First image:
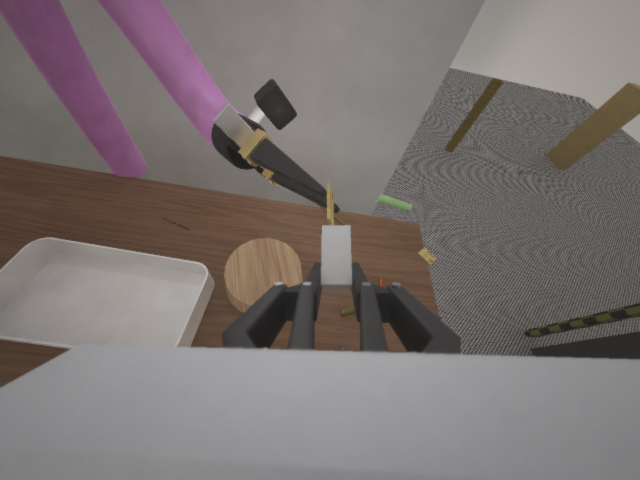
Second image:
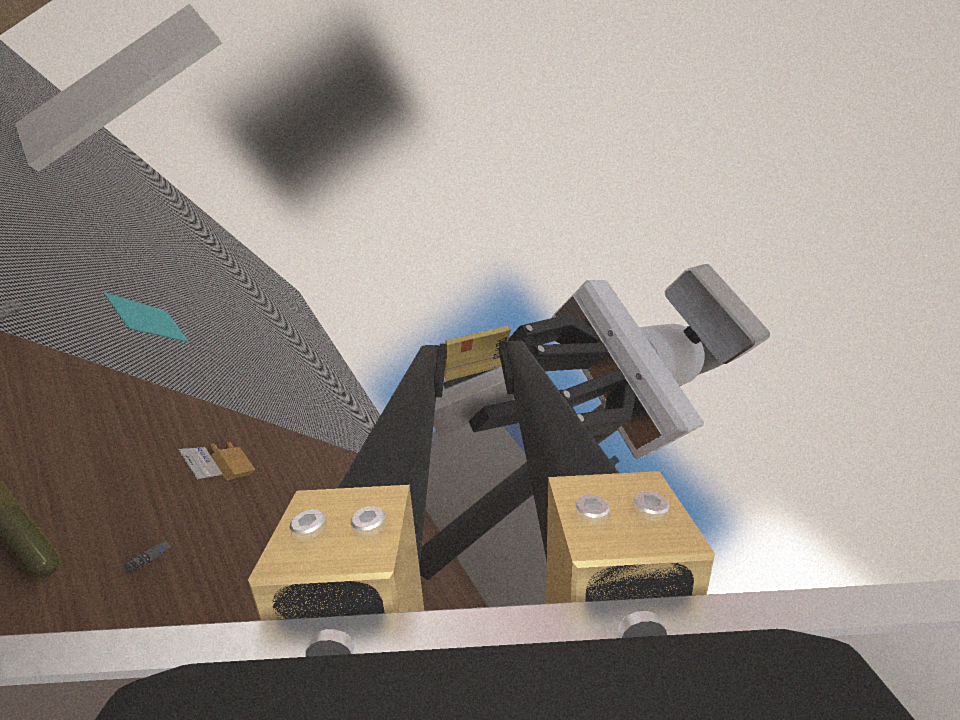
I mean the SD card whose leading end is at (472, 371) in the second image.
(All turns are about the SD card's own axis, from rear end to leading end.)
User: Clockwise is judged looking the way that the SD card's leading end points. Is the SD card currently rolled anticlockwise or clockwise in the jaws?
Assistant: anticlockwise

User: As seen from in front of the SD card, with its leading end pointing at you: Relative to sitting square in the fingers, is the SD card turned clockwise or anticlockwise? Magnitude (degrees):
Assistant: clockwise, 15°
